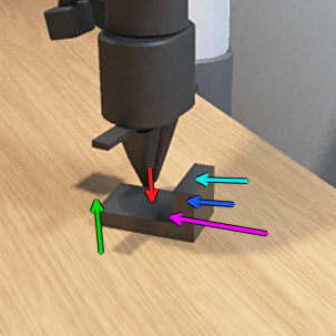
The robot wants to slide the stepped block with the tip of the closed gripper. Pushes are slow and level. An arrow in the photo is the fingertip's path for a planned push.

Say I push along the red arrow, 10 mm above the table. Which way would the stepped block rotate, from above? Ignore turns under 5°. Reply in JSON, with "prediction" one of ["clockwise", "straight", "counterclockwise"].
{"prediction": "counterclockwise"}
